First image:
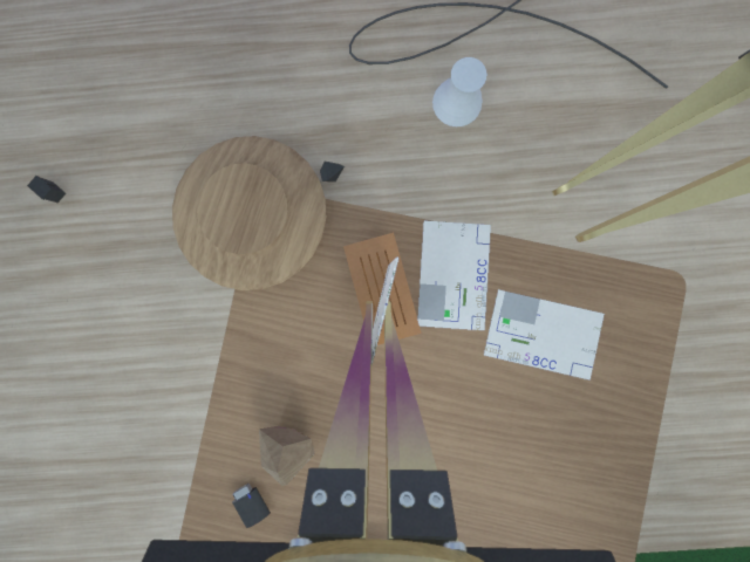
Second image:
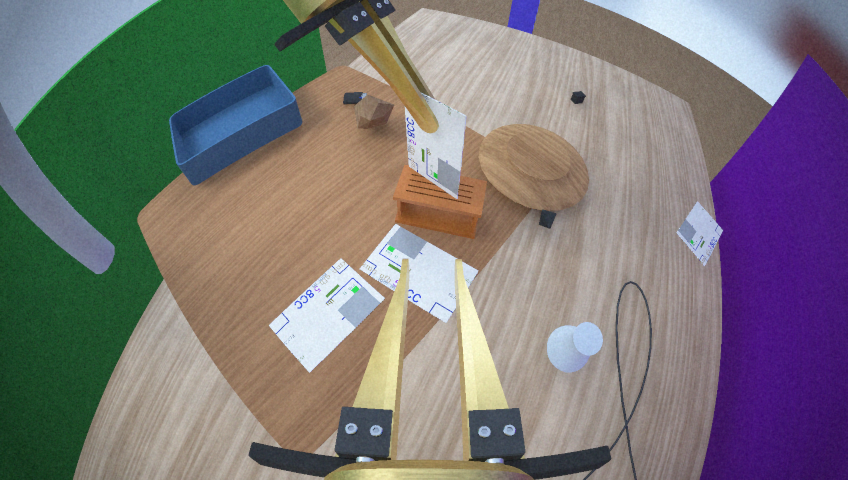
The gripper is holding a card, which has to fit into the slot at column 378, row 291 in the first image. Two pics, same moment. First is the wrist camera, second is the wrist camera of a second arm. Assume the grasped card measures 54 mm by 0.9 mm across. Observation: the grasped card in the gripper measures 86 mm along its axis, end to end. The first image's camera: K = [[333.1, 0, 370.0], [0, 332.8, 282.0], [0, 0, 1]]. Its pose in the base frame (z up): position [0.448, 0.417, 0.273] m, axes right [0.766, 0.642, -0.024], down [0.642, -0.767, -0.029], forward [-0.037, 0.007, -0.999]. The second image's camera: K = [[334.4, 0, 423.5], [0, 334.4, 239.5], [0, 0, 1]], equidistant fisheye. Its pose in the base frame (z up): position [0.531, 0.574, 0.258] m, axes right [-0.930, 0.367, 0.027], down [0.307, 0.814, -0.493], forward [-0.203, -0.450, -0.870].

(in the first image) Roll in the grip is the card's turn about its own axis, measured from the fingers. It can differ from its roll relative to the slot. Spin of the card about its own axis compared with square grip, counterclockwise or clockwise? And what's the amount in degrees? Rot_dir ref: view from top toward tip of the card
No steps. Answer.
clockwise, 14°
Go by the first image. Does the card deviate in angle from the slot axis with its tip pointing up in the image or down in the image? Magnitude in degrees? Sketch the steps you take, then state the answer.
Tip at [379, 302]
50 mm back along its center line: [381, 309]
If it were straight, that would be at [380, 305]
The difference has a component of 3.5 px down in the image
At about 1.82 px/mm, that's 3.5 / 1.82 = 1.9 mm
Its top leans asin(1.9 / 50) = 2° that way, so its tip points up in the image
So: up, 2°
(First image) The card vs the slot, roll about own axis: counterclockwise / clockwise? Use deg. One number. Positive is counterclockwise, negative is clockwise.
-29
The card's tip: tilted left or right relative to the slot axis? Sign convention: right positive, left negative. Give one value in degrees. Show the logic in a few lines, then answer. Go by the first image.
Tip at [379, 302]
50 mm back along its center line: [381, 309]
If it were straight, that would be at [380, 305]
The difference has a component of 1.2 px right
At about 1.82 px/mm, that's 1.2 / 1.82 = 0.7 mm
Its top leans asin(0.7 / 50) = 1° that way, so its tip points left
So: -1
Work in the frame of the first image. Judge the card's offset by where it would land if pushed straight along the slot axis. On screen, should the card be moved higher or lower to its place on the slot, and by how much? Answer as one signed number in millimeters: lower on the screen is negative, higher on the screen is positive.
+7.8 mm
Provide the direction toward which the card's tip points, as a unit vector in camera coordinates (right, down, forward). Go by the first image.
[0.01, -0.01, 1.00]
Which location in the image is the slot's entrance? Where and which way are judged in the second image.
[440, 185]
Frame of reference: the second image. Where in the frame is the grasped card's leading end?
[432, 182]
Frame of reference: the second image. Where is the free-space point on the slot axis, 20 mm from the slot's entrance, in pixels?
[442, 170]
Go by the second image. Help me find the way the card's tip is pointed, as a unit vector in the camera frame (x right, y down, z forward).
[0.01, 0.50, 0.87]
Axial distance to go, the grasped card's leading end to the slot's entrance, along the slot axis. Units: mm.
1.1 mm
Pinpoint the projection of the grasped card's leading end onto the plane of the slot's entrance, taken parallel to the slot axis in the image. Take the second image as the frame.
[432, 182]
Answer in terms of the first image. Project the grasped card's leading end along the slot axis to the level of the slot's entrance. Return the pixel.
[379, 302]
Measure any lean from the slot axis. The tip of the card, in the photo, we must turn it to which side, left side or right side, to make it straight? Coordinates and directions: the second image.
left
